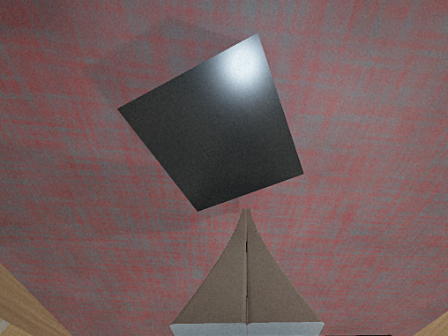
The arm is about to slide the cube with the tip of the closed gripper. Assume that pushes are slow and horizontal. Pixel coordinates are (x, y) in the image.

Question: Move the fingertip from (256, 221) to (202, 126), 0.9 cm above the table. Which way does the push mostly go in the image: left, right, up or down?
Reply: up

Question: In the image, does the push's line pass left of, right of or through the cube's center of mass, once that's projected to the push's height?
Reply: Left of it

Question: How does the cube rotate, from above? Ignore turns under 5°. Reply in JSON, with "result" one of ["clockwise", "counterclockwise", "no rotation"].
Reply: {"result": "clockwise"}
